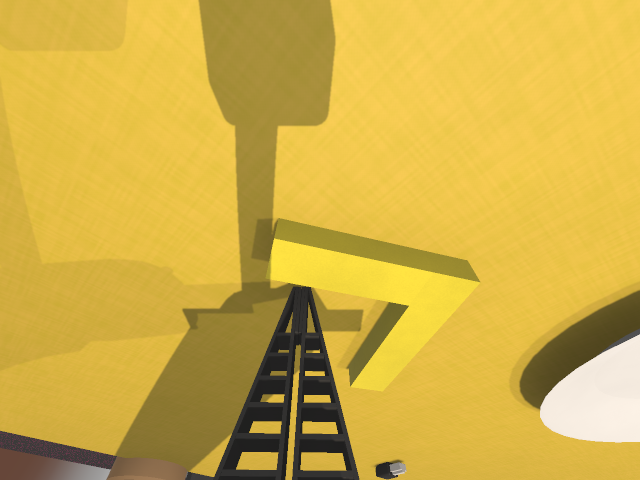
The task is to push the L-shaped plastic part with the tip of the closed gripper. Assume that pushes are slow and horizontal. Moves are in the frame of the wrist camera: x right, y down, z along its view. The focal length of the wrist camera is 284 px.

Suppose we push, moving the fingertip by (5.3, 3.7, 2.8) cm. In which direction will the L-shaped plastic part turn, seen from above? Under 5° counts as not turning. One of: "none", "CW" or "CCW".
CCW

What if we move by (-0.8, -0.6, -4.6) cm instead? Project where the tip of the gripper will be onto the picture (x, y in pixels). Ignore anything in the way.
(273, 300)

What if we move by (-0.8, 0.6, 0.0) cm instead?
(287, 304)
